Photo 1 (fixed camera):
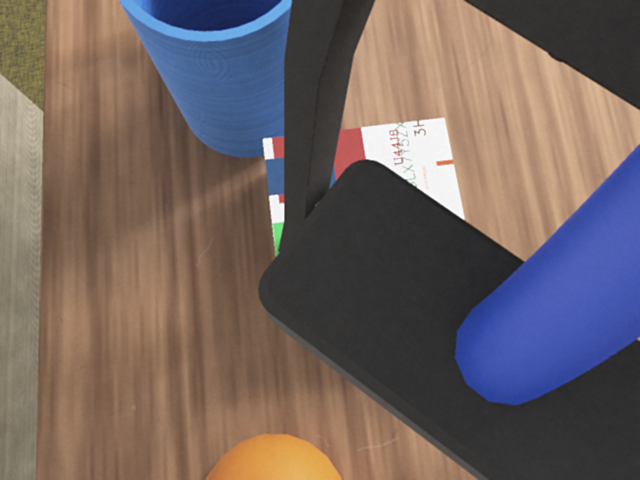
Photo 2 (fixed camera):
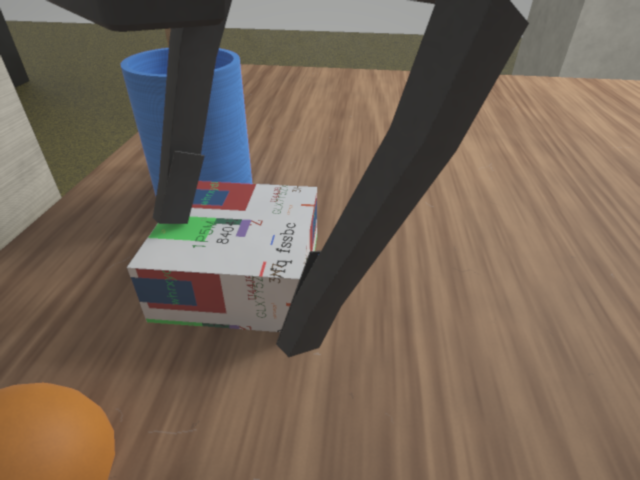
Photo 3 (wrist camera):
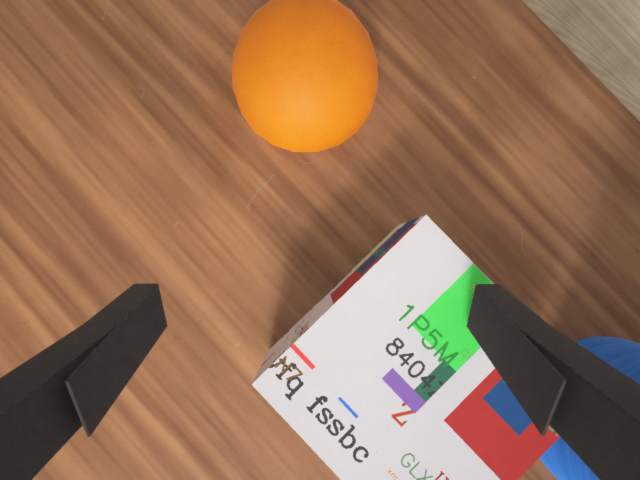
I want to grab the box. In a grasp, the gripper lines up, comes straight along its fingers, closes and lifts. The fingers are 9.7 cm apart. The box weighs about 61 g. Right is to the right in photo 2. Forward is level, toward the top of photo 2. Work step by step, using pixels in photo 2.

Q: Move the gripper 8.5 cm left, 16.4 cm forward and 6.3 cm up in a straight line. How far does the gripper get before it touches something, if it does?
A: Path of the gripper's tip: [223, 272] to [128, 33]
Height above the table: 4.1 cm to 10.5 cm
After 3.6 cm, a finger hits the mug at [177, 76].
Answer: About 3.6 cm
